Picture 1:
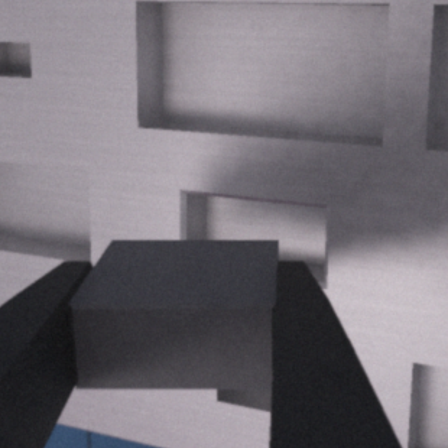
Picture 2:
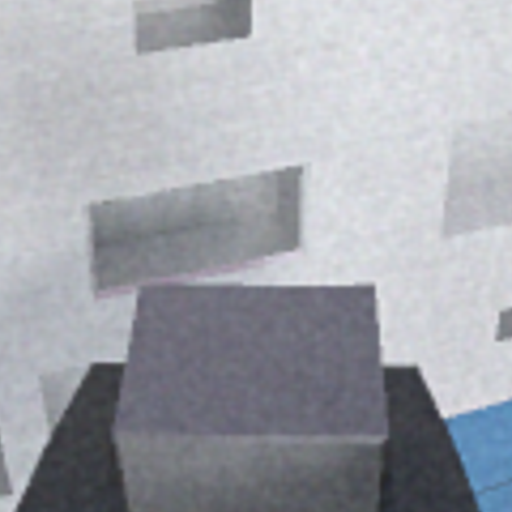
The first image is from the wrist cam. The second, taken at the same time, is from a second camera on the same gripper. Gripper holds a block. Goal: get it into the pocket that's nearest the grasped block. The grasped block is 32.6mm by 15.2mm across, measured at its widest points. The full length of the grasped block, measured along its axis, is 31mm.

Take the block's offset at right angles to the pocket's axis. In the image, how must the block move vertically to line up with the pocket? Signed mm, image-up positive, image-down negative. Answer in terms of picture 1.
+1.2 mm
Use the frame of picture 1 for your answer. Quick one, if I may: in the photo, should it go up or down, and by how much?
Up, 1.2 mm
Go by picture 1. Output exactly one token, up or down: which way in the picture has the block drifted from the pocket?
down
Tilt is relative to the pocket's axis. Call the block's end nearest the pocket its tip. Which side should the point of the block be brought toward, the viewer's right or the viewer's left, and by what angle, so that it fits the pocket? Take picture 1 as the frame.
The viewer's right, 20°
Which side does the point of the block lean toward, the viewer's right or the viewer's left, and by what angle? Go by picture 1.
The viewer's left, 20°
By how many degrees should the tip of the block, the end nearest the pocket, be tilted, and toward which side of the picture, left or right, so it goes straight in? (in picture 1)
20° to the right
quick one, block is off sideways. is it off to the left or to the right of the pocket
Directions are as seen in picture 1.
to the left
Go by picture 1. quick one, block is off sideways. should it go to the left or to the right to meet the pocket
to the right
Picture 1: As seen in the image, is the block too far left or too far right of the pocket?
Too far left
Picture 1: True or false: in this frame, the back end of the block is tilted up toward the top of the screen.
False
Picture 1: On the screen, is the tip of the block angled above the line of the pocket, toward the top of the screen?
Yes
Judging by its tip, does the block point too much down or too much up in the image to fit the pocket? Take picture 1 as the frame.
up
